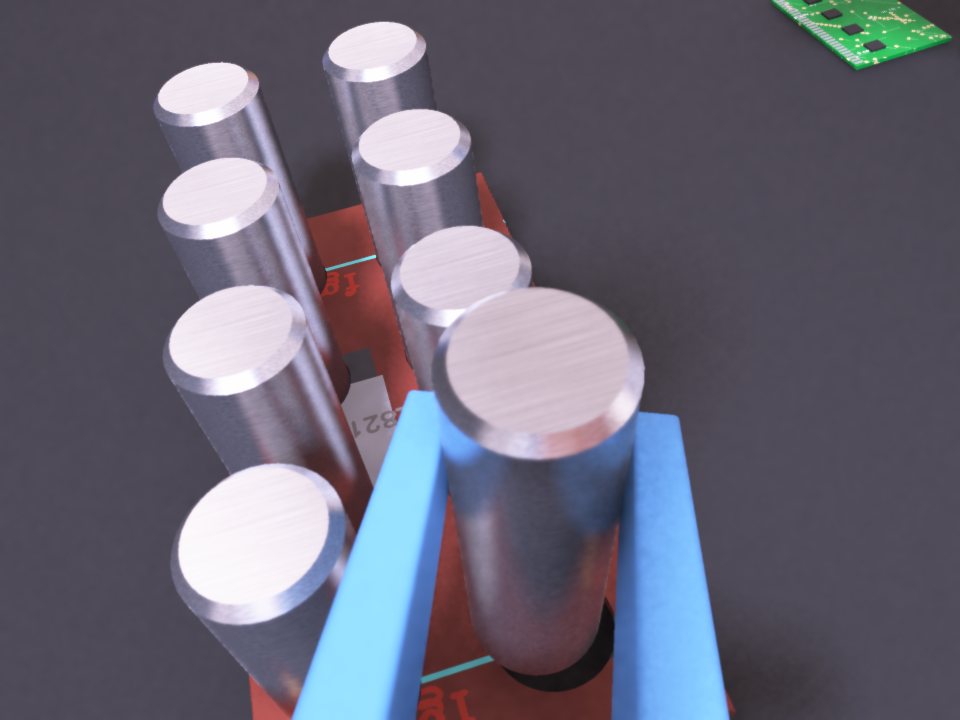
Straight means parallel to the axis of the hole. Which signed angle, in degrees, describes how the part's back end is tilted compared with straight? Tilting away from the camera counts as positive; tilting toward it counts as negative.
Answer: -4°

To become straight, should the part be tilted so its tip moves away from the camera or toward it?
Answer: It should be tilted so its tip moves toward the camera.

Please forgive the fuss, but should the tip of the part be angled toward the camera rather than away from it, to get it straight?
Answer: Yes

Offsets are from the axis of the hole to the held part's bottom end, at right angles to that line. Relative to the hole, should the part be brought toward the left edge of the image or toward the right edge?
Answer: It should be brought toward the right edge.

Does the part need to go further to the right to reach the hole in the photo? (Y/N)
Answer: Y

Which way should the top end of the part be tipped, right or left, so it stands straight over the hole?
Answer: It should be tipped left.

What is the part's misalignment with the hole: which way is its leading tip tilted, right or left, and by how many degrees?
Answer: Left, 3 degrees
